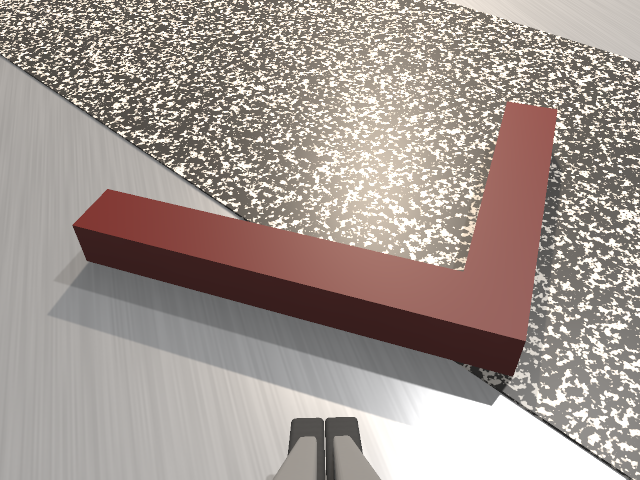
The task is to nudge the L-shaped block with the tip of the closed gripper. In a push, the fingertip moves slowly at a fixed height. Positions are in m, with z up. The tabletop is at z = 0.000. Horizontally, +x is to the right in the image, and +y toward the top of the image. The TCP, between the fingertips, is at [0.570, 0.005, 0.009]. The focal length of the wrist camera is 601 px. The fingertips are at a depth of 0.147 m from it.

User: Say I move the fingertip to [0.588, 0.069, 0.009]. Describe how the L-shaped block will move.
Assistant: It slides along with almost no turn.

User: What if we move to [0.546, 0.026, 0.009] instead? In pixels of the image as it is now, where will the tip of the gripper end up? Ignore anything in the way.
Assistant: [233, 366]

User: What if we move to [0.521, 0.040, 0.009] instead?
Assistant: [153, 326]

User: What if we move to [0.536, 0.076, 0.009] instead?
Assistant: [218, 241]
